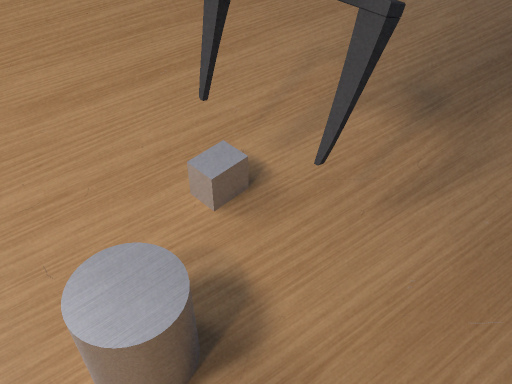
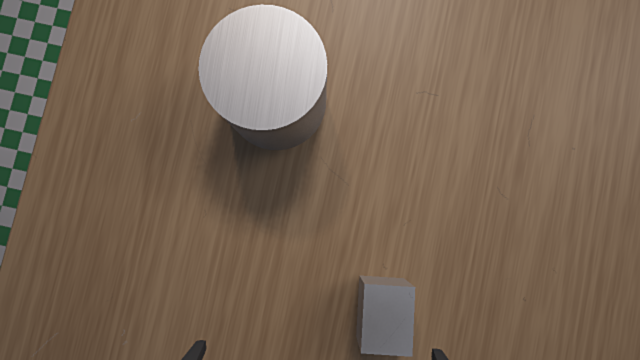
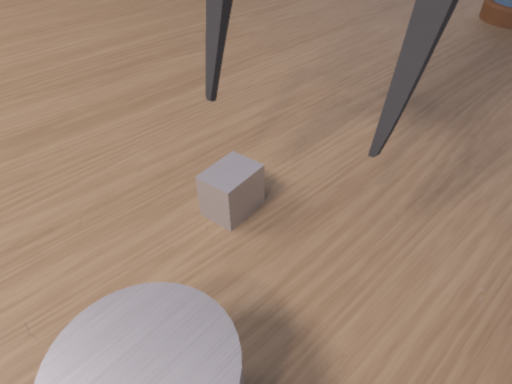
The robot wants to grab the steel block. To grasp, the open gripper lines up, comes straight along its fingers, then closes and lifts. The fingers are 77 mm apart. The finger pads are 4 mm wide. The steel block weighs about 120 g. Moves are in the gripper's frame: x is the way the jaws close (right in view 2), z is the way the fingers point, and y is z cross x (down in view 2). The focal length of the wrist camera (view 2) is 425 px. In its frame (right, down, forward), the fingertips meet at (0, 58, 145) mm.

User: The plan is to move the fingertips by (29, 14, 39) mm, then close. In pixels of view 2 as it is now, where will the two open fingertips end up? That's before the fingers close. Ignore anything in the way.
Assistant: (297, 318) and (473, 325)

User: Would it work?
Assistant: Yes

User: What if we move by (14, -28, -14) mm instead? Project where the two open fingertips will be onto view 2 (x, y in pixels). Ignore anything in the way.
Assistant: (237, 294) and (501, 303)

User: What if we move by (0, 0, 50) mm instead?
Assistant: (237, 274) and (405, 280)

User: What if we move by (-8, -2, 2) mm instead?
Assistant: (183, 335) and (406, 343)

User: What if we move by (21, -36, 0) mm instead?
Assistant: (267, 249) and (509, 257)

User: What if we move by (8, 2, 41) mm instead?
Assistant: (251, 288) and (428, 294)

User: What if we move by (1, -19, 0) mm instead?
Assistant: (205, 296) and (439, 304)
